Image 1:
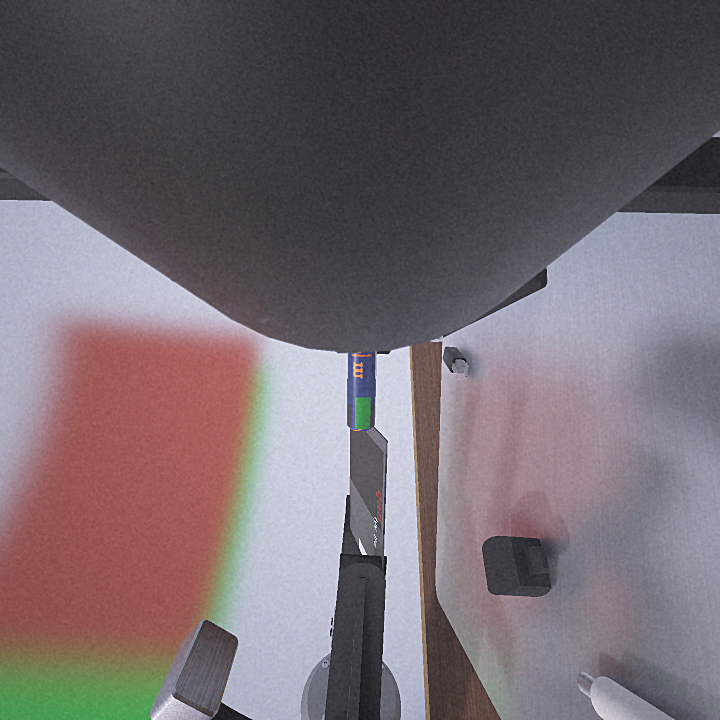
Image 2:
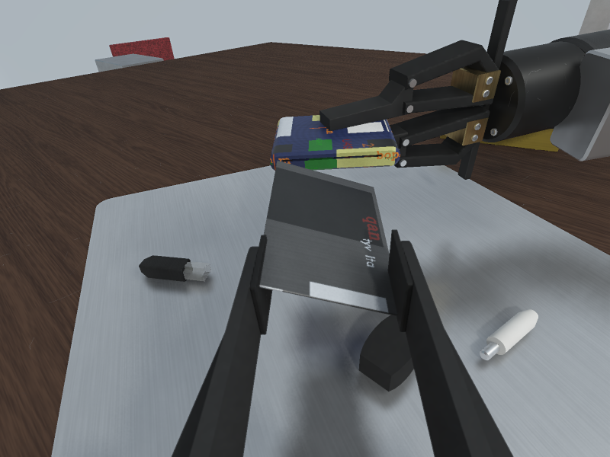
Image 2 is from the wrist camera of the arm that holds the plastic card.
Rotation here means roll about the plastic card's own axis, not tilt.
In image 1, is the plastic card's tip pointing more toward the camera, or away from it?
toward
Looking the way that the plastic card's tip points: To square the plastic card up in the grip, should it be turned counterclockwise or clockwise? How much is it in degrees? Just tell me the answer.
counterclockwise, 21 degrees
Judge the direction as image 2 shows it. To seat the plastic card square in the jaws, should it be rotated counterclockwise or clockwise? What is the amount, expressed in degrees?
counterclockwise, 21 degrees
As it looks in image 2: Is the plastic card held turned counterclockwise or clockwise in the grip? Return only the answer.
clockwise
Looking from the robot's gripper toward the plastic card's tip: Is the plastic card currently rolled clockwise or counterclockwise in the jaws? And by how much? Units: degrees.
clockwise, 21 degrees
